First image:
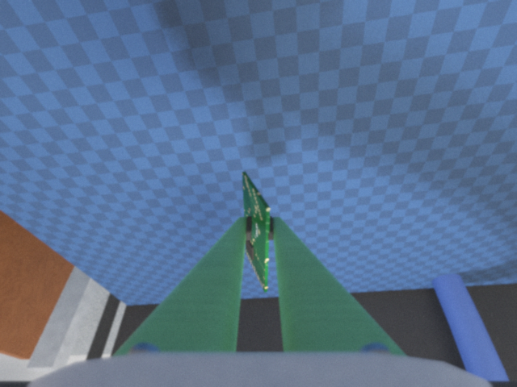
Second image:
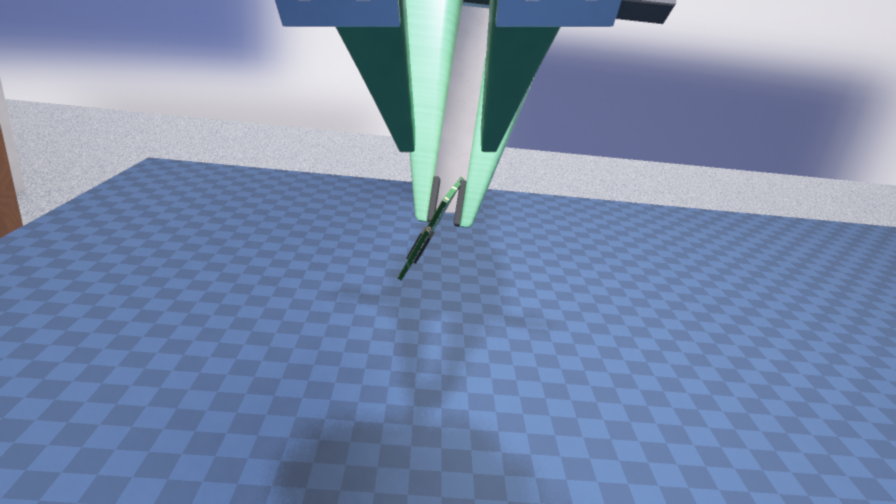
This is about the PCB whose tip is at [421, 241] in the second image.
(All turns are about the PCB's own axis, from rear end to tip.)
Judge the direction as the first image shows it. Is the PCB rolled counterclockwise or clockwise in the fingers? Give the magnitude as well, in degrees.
Counterclockwise, 23 degrees

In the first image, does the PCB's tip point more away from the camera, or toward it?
Away

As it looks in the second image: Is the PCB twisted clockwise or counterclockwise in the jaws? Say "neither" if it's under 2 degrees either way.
Clockwise

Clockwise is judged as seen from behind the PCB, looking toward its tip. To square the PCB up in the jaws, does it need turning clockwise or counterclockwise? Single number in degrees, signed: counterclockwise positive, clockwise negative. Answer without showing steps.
-23

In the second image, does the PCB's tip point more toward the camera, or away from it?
Toward
